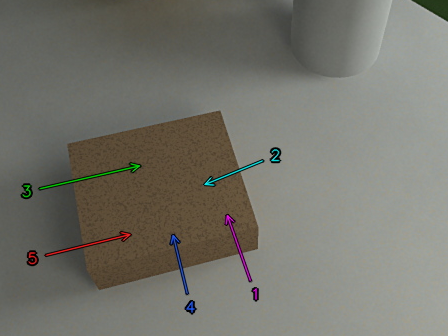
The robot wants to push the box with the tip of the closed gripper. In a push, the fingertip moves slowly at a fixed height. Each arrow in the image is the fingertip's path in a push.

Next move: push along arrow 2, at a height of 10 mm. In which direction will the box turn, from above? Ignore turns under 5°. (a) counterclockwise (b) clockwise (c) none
c
